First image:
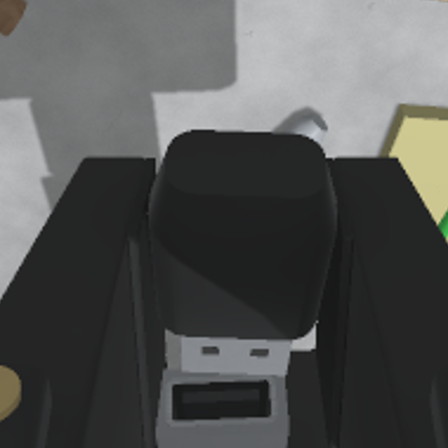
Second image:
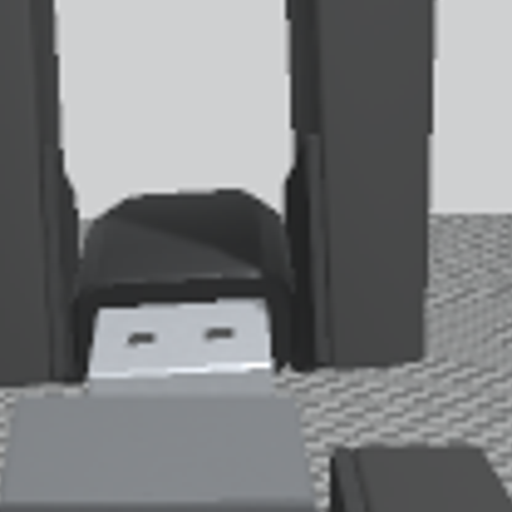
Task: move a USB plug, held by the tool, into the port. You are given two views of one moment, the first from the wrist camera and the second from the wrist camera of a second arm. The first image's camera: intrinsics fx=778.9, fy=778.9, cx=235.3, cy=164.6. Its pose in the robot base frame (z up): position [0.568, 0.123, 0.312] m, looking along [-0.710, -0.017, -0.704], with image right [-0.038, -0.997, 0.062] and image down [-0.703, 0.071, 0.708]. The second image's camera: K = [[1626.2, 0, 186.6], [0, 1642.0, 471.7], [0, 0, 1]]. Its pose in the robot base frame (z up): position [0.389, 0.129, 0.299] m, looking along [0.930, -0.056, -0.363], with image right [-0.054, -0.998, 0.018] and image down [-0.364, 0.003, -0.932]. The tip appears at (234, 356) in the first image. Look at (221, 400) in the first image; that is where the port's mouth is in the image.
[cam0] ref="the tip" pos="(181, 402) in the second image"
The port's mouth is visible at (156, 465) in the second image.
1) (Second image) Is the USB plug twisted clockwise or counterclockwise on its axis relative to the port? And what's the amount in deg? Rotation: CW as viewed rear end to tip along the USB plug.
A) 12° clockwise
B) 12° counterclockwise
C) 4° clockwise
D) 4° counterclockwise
C

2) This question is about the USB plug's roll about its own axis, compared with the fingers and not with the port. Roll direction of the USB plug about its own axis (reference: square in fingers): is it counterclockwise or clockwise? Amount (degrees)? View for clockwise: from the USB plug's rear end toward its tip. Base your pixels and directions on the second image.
2° clockwise

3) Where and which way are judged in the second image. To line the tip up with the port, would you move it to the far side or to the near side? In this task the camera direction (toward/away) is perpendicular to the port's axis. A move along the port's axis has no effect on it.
near side

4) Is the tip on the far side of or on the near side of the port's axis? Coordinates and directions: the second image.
far side

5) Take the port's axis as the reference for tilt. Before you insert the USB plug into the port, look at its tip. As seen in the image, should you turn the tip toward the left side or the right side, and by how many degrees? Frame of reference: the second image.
The right side, 2 degrees

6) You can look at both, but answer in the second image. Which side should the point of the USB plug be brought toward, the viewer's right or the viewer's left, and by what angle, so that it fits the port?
The viewer's right, 2°

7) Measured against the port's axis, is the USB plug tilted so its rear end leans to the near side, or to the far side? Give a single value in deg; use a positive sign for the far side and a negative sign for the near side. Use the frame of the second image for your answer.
0

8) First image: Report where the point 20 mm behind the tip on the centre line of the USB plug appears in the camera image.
(239, 261)

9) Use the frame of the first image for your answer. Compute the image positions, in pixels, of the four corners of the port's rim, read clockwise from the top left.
(172, 384), (269, 379), (271, 416), (171, 421)

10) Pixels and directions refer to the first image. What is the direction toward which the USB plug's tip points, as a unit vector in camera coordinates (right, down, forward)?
[-0.03, 0.64, 0.77]

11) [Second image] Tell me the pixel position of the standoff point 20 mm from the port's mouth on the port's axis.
(156, 337)

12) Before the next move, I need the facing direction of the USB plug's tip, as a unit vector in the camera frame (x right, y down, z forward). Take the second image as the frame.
[-0.01, 0.45, -0.90]

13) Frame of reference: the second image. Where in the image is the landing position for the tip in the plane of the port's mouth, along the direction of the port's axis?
(184, 476)

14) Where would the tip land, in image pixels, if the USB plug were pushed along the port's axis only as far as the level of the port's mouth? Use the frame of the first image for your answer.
(234, 394)

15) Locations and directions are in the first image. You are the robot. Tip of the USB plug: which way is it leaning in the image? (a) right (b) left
b

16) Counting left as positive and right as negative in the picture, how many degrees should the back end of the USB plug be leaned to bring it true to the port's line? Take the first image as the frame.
2°
